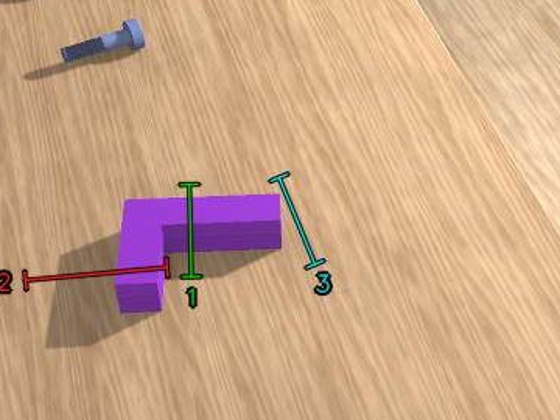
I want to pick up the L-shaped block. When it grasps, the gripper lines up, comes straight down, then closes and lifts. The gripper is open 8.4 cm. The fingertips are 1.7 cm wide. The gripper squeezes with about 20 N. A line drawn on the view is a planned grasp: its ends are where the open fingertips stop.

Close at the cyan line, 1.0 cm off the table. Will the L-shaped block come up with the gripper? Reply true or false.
false
